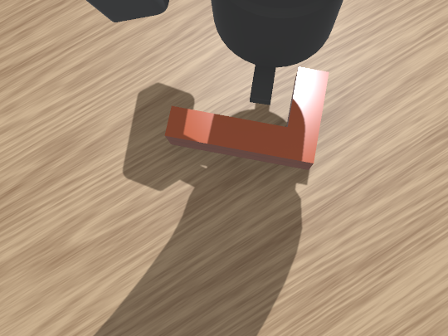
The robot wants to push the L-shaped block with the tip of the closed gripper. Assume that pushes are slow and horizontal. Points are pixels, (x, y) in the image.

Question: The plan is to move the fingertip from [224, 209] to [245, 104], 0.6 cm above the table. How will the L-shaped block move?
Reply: It slides, and turns clockwise by about 35° (seen from above).
